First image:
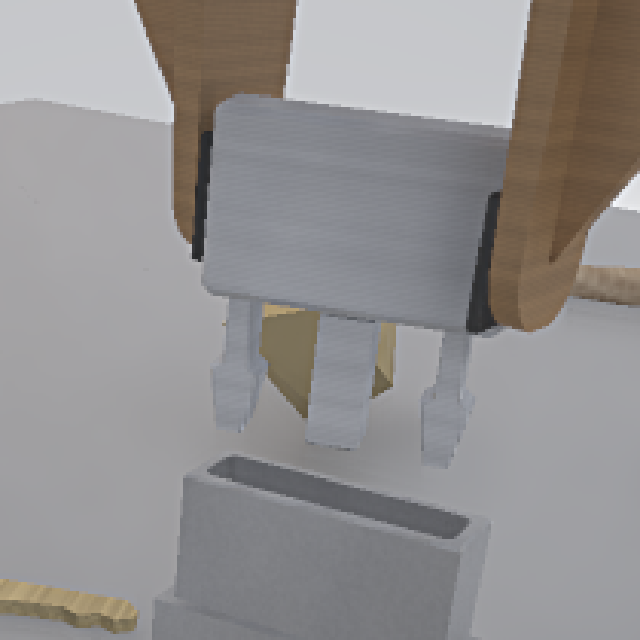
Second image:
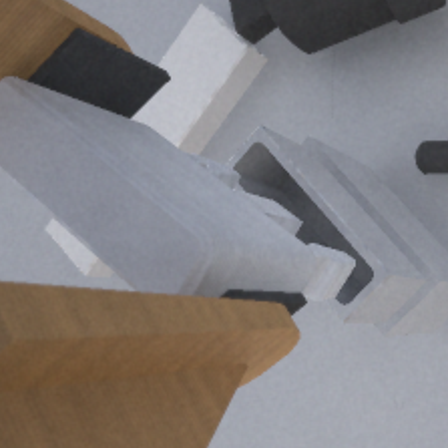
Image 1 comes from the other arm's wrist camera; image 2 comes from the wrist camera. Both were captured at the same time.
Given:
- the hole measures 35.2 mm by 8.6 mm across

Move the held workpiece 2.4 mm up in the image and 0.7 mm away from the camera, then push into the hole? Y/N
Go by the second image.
No. Turn the held workpiece 12° clockwise, as seen from its tail end. Then make that move, and guide it straight in.
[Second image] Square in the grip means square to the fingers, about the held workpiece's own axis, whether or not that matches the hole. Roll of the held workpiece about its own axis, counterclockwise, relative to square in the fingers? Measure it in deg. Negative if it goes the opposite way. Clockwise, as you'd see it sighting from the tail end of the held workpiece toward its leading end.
20
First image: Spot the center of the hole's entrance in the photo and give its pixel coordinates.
[336, 495]
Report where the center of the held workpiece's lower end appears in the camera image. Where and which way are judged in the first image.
[334, 439]
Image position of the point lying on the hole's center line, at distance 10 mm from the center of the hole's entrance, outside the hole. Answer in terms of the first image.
[346, 423]
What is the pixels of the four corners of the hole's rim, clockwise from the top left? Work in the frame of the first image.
[202, 472], [231, 454], [474, 519], [452, 541]
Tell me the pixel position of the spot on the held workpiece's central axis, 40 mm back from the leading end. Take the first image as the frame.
[377, 119]
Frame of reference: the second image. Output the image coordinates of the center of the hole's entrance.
[299, 220]
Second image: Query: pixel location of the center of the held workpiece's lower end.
[279, 230]
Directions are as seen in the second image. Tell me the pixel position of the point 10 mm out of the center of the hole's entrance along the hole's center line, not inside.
[268, 212]
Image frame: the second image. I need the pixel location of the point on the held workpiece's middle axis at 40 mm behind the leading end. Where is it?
[79, 187]
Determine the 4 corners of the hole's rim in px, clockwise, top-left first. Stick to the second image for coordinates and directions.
[258, 138], [377, 274], [344, 309], [228, 171]
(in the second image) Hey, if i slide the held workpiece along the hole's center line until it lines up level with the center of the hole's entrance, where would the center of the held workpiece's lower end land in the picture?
[299, 234]
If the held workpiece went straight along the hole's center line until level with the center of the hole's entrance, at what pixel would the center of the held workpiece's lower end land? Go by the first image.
[328, 488]
